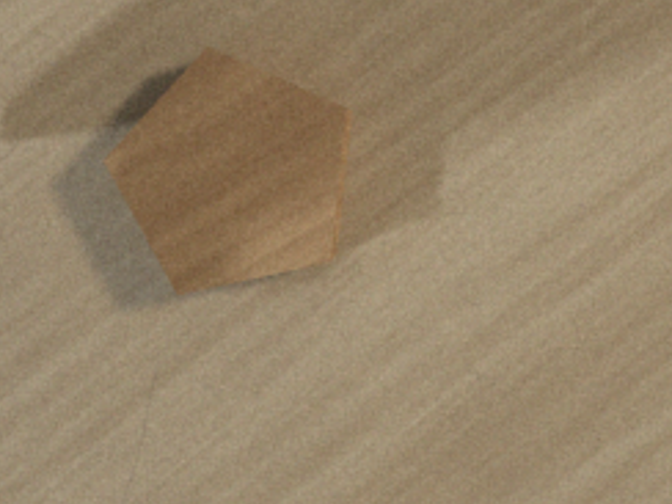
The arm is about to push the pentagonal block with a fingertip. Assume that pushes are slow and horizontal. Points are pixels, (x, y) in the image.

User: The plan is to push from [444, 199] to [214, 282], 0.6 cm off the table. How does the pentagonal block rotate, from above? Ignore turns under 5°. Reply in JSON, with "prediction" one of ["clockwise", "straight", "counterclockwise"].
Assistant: {"prediction": "clockwise"}
